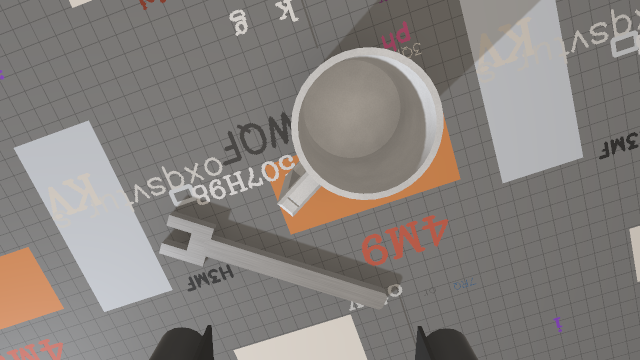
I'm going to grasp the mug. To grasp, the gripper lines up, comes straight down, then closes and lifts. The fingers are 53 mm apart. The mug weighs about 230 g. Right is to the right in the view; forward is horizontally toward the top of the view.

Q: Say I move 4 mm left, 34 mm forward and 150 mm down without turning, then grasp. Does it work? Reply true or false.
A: true

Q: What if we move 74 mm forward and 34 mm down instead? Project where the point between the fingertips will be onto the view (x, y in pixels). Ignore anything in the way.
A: (314, 67)

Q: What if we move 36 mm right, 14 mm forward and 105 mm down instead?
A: (387, 191)
